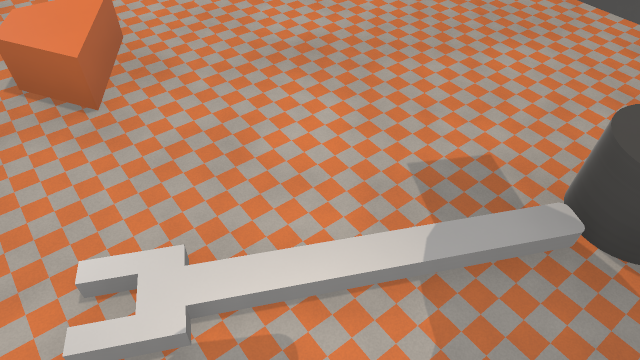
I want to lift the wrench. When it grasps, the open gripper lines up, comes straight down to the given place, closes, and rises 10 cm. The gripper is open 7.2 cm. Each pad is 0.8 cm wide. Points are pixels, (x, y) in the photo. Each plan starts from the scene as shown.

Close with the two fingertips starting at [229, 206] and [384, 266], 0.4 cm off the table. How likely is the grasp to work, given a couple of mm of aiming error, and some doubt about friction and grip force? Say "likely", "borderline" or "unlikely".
unlikely

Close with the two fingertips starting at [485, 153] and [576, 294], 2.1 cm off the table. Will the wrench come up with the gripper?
No.
